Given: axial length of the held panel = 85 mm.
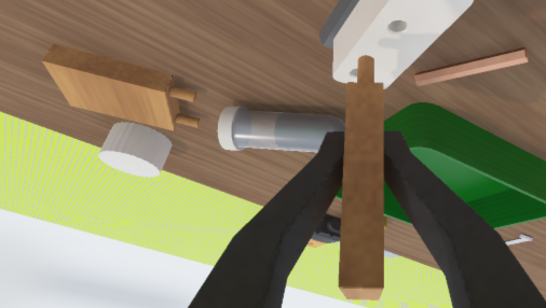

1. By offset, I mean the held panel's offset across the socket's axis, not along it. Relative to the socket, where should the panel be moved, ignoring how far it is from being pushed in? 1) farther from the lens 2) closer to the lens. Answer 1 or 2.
2

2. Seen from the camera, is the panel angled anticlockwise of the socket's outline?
Yes

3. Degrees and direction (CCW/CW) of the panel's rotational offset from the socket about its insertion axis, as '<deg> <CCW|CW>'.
26 CCW

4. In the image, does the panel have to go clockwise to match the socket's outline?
Yes.

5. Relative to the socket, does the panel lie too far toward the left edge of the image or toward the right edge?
It lies too far toward the left edge.

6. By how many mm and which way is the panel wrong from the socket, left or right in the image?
4.8 mm left

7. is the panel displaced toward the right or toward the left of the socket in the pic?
toward the left

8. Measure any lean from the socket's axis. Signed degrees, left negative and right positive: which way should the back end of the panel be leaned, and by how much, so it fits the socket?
+2°

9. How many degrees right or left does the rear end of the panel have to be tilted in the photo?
2° right.

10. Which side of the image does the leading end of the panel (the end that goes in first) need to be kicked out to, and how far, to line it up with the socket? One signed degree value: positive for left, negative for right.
2°
